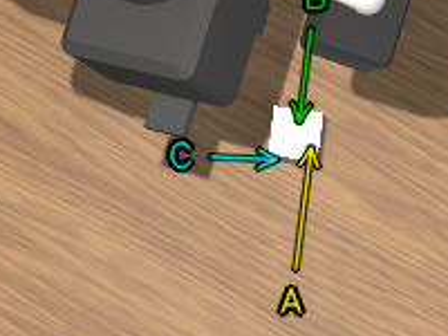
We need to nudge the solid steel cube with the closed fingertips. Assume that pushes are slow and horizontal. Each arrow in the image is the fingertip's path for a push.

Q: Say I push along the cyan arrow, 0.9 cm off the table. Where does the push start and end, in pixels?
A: From (210, 156) to (276, 159)

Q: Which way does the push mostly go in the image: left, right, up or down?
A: right

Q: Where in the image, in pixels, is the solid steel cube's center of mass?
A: (296, 137)

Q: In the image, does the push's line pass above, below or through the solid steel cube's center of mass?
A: Below it

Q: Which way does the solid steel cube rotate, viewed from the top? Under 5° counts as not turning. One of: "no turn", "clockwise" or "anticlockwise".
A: anticlockwise
